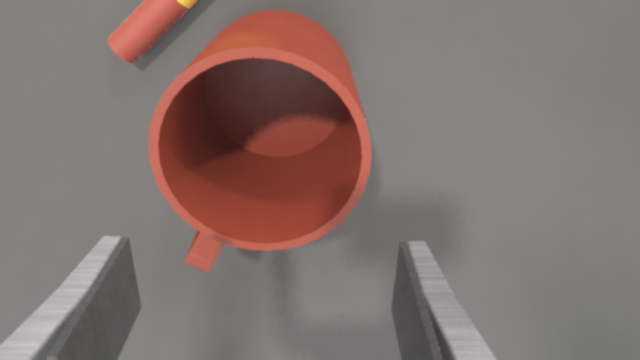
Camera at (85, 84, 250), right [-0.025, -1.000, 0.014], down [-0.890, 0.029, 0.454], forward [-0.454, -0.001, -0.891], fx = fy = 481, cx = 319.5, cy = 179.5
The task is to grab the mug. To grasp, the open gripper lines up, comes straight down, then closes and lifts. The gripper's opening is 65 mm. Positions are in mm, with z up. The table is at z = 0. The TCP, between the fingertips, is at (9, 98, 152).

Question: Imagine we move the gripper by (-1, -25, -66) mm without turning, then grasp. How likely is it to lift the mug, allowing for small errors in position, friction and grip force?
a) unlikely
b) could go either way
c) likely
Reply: b

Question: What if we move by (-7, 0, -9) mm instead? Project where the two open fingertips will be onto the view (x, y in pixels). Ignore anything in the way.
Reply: (152, 273) and (388, 276)

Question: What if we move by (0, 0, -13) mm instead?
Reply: (151, 243) and (387, 246)

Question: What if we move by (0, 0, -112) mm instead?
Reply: (216, 119) and (357, 122)

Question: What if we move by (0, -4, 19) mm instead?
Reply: (123, 329) and (425, 332)

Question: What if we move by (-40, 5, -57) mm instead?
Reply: (191, 263) and (356, 265)

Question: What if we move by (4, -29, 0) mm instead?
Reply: (250, 258) and (511, 261)

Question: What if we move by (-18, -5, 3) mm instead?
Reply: (166, 335) and (413, 337)
